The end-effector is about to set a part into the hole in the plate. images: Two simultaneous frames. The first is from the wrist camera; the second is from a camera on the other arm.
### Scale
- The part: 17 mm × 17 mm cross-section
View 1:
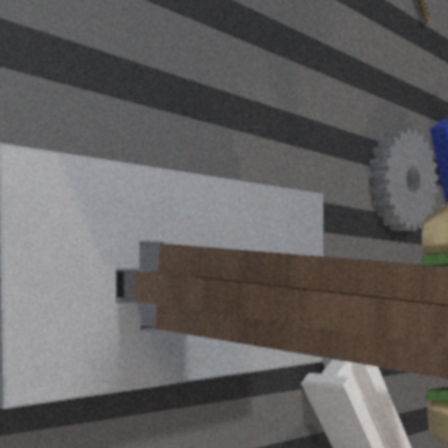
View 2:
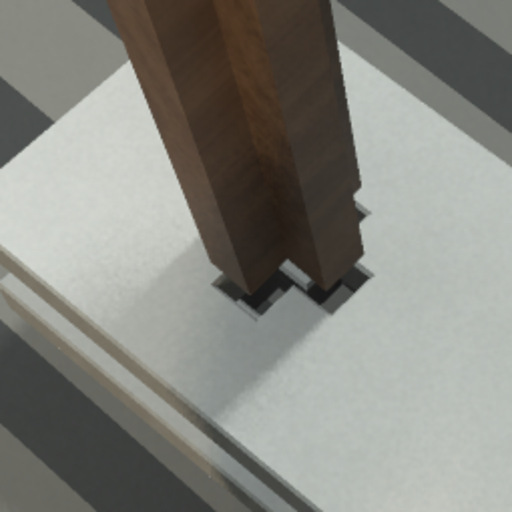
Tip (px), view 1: [165, 285]
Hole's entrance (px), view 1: [153, 285]
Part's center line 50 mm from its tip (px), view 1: [377, 312]
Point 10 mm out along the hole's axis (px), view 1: [187, 286]
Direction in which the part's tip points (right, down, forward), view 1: [-0.85, -0.11, 0.52]
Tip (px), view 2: [288, 229]
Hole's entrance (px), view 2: [292, 248]
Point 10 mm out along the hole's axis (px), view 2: [280, 192]
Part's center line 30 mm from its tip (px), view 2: [238, 48]
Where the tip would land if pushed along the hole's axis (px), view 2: [292, 248]
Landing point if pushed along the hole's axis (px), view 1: [153, 285]
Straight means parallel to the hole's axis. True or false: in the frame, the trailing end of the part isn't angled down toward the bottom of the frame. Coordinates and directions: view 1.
False
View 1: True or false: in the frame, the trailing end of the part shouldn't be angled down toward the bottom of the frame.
True
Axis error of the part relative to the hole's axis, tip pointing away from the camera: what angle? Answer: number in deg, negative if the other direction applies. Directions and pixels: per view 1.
-3
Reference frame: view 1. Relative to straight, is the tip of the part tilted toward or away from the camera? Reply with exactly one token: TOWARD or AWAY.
TOWARD
